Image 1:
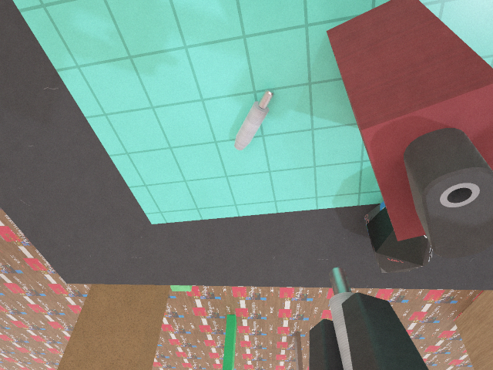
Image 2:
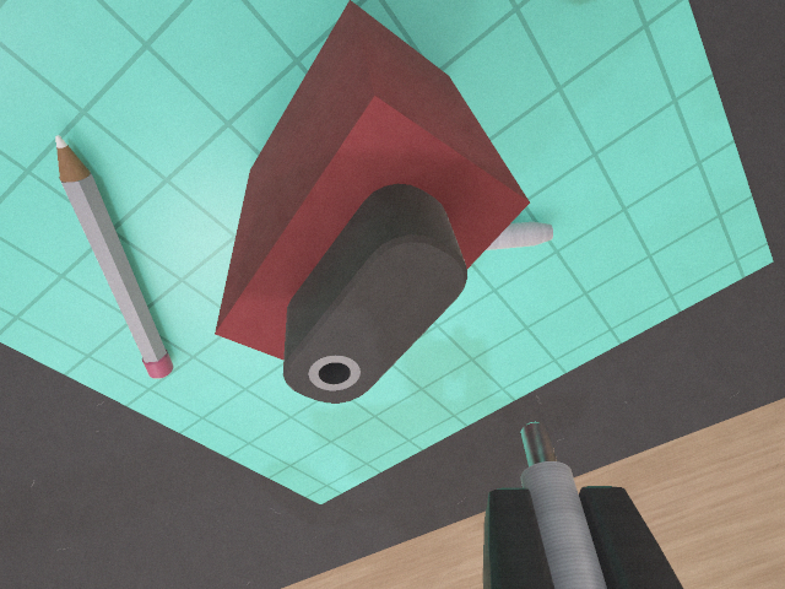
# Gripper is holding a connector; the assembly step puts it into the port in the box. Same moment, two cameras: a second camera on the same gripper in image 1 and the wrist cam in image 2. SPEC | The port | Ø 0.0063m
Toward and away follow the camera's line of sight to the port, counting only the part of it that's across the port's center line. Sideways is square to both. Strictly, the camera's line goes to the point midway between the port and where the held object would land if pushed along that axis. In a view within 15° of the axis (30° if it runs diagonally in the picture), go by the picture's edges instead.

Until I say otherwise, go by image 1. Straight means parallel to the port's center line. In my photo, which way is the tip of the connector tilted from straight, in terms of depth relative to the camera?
Away from the camera
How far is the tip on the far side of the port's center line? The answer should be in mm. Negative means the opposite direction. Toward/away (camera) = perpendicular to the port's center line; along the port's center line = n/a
13
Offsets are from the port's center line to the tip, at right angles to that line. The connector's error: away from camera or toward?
Away from the camera.
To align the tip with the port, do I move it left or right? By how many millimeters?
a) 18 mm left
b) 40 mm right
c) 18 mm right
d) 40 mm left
b
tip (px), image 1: (336, 270)
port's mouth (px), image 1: (459, 195)
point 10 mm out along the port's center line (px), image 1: (475, 223)
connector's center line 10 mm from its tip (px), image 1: (343, 298)
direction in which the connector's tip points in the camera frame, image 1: [-0.01, -0.63, 0.77]
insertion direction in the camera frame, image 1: [0.04, -0.70, 0.71]
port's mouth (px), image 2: (334, 373)
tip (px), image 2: (533, 427)
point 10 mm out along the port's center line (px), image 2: (336, 414)
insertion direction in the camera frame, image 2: [-0.11, -0.63, 0.77]
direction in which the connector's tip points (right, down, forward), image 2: [-0.01, -0.63, 0.77]
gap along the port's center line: 8 mm
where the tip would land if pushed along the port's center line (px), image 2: (522, 398)
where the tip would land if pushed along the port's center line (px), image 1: (333, 251)
